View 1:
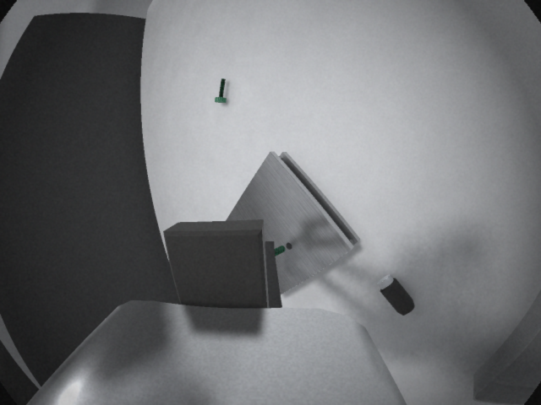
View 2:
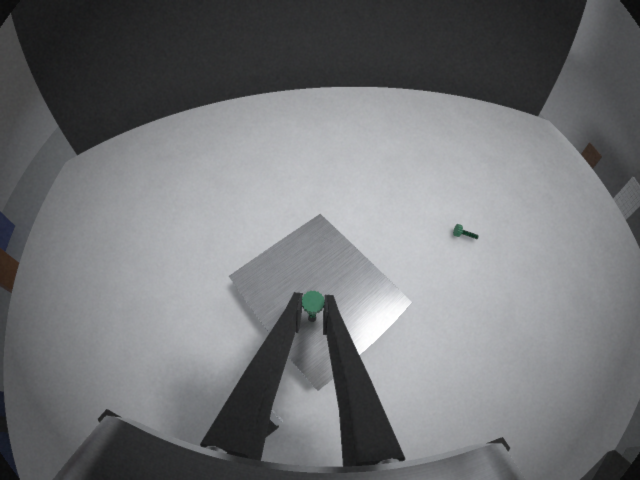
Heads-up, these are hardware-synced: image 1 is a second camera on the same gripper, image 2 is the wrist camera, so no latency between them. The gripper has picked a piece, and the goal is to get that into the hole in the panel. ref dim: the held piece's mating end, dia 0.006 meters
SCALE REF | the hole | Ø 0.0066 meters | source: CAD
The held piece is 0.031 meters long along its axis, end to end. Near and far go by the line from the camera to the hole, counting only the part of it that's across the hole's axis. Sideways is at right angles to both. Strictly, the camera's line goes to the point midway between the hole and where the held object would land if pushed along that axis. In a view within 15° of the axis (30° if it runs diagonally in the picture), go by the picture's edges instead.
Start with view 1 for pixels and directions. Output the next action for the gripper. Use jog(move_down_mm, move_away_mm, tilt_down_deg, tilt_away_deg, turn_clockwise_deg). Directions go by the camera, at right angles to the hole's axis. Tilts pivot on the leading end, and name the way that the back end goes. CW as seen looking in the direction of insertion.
jog(0.8, -1.1, 2, -1, 0)
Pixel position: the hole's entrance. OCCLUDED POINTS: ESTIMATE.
(288, 246)
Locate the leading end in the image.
(282, 248)
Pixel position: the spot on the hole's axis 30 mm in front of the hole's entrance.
(265, 259)
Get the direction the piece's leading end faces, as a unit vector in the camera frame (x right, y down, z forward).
[0.67, -0.15, 0.72]
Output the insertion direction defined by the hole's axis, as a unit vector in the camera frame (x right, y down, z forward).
[0.65, -0.17, 0.74]
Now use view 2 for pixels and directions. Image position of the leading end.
(312, 314)
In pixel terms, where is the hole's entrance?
(312, 317)
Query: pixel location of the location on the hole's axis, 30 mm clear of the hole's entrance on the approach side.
(311, 307)
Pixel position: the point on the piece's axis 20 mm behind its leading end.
(312, 306)
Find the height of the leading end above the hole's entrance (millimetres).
6.9
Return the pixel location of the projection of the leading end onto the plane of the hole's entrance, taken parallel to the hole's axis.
(312, 316)
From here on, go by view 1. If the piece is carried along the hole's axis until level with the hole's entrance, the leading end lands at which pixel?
(287, 245)
